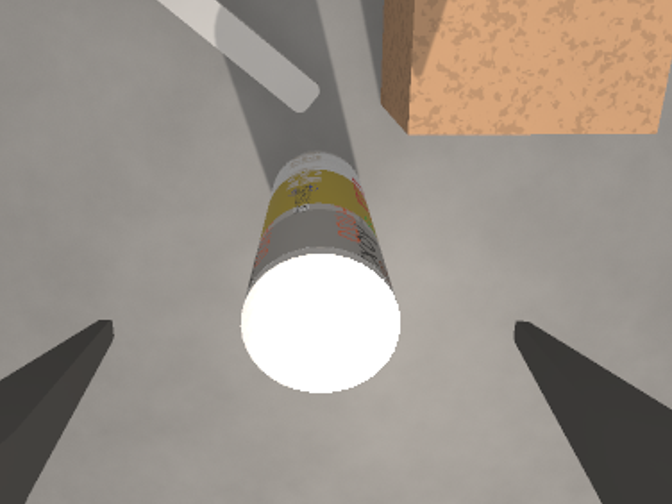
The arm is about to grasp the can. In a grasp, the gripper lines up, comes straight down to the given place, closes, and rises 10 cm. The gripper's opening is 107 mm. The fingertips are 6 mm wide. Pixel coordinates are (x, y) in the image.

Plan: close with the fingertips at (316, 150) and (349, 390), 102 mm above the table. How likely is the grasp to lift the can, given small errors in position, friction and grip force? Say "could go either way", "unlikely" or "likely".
likely
